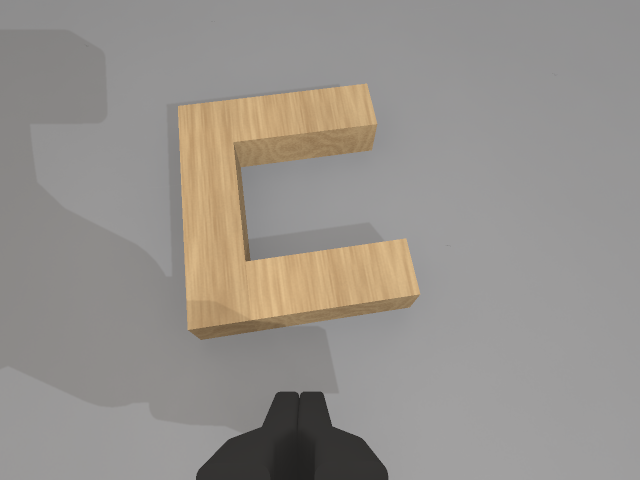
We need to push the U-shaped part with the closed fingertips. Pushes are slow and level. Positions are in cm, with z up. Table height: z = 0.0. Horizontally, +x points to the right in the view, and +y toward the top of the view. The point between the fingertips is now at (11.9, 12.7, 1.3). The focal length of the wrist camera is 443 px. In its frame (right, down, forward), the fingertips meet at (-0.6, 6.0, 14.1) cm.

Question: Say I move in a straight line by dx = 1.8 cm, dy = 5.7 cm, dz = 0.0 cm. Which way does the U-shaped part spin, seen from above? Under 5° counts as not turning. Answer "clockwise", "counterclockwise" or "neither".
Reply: counterclockwise

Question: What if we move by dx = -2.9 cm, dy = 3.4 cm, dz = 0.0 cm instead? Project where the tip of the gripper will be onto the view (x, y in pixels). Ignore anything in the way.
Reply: (217, 322)

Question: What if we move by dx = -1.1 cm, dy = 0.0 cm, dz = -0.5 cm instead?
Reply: (267, 428)

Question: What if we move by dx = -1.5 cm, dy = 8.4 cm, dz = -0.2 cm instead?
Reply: (266, 197)

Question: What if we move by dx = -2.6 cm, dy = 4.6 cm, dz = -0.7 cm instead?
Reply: (232, 294)
